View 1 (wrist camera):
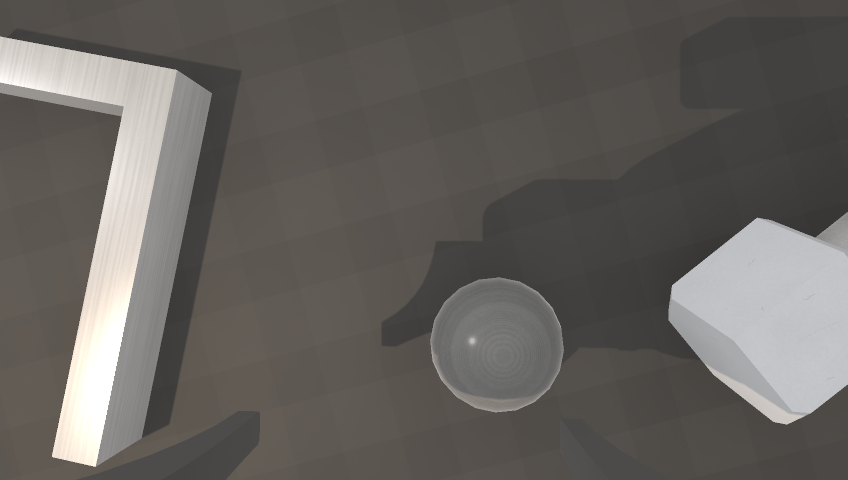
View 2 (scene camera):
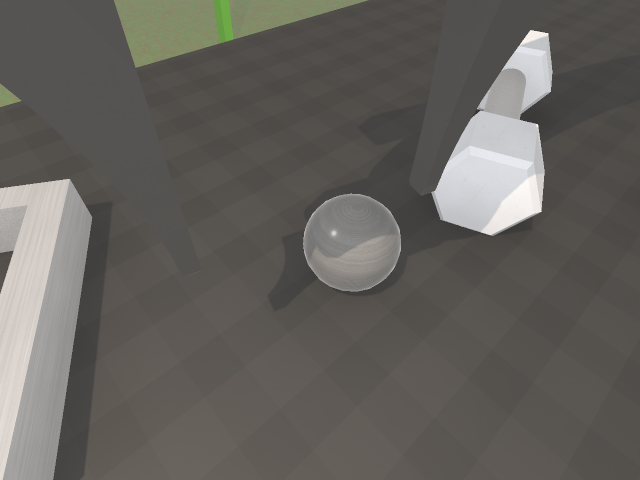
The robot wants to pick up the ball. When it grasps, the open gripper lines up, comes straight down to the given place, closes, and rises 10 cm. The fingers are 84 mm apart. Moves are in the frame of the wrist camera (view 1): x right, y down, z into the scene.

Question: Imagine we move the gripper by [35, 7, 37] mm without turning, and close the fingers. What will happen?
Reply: It slips out as the fingers close.
